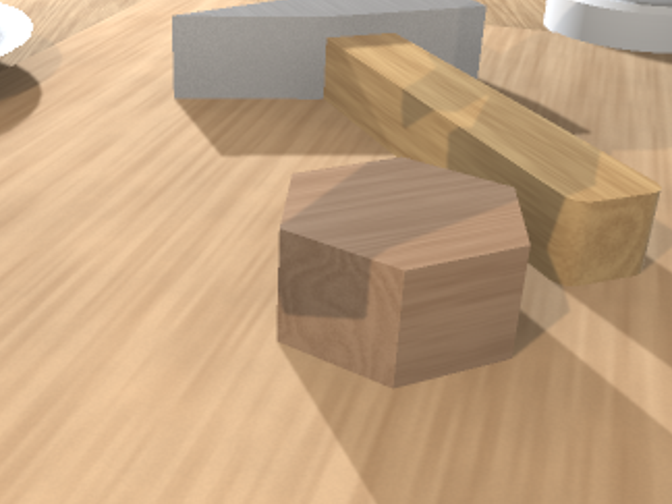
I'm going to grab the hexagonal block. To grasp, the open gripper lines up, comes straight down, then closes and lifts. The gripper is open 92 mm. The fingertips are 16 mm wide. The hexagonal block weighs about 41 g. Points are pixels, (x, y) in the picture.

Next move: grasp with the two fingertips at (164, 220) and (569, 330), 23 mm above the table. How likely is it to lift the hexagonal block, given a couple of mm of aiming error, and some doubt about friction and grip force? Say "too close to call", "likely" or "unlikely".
too close to call
